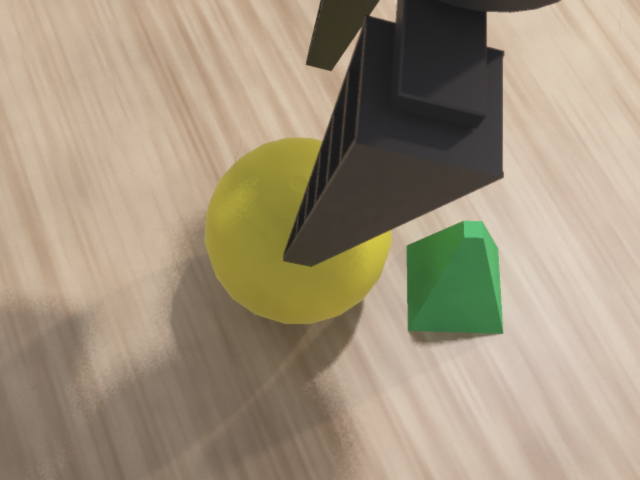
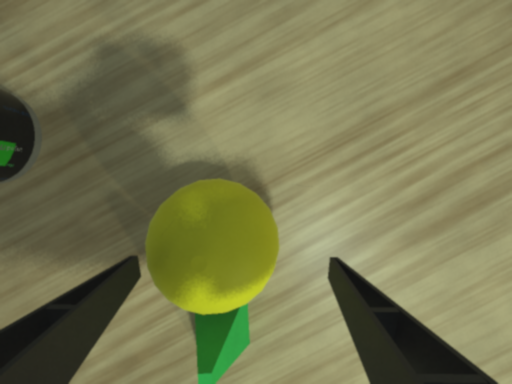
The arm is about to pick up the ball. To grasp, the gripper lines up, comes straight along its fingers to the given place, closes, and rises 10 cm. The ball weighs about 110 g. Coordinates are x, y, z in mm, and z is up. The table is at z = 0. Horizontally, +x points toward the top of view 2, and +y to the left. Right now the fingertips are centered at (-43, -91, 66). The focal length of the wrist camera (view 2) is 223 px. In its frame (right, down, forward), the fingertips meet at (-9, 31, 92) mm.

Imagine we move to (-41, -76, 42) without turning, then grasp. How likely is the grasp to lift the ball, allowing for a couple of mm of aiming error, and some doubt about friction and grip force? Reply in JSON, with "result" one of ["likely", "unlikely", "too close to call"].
{"result": "likely"}
